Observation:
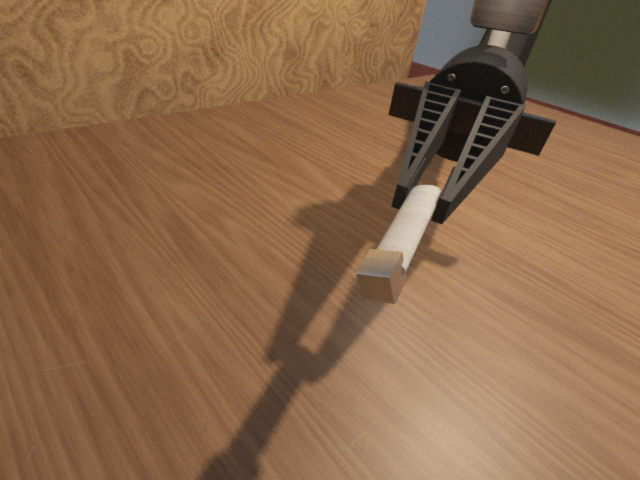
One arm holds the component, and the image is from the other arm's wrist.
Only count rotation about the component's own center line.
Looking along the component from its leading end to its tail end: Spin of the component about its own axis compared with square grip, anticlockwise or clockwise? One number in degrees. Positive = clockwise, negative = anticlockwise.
-21
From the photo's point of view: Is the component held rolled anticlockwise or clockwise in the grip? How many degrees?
Anticlockwise, 21°
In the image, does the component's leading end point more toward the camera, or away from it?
Toward
